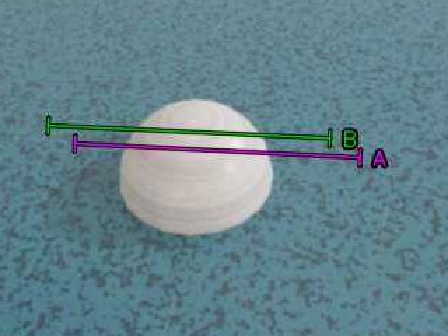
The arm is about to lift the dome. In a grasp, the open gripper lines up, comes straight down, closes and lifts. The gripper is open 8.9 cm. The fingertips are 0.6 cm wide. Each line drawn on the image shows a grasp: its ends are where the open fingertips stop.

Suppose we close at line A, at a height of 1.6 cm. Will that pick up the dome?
No.
